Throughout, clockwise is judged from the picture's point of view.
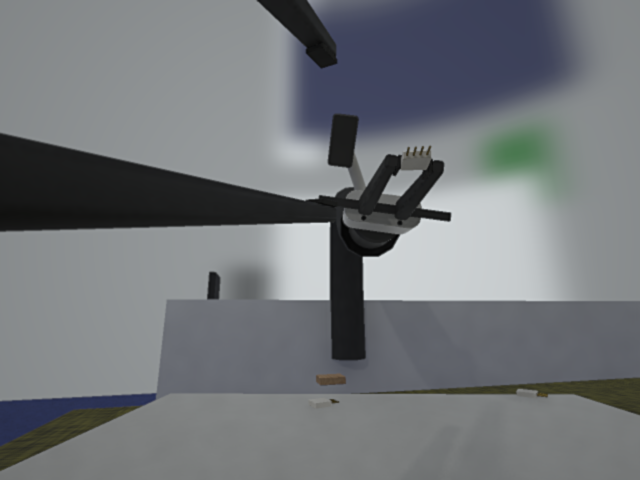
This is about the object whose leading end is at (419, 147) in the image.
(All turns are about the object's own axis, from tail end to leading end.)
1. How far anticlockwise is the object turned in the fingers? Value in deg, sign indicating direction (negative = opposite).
7
